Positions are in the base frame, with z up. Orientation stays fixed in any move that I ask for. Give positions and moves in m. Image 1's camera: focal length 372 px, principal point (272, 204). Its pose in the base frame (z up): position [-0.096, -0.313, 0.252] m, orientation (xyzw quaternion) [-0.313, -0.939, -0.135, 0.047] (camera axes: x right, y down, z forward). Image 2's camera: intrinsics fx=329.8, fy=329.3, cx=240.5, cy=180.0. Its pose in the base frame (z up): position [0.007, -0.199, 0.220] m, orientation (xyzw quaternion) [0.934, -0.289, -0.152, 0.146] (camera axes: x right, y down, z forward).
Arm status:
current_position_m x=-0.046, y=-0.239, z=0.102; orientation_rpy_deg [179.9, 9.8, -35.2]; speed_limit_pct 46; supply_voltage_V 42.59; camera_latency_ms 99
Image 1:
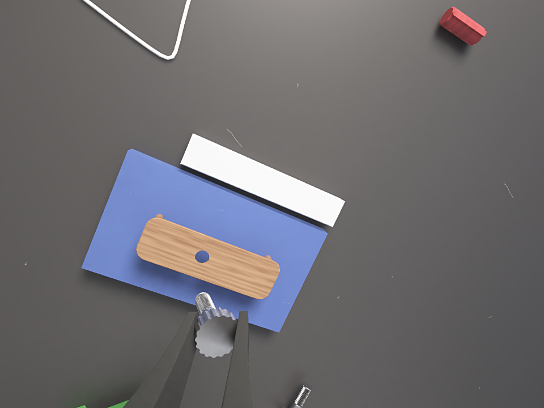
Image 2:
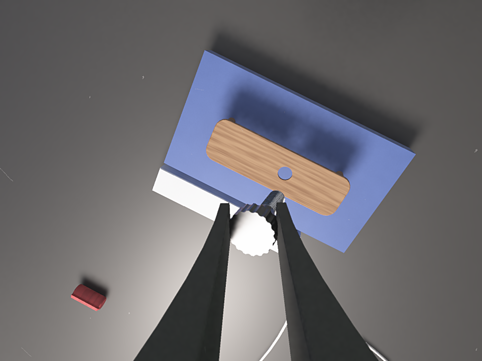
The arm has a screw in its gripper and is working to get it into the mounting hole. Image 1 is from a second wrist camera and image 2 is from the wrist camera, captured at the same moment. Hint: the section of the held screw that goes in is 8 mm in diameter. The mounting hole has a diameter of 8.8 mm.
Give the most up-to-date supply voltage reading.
42.59 V
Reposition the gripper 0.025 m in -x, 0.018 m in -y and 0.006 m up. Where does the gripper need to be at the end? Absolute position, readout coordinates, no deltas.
x=-0.071, y=-0.257, z=0.108
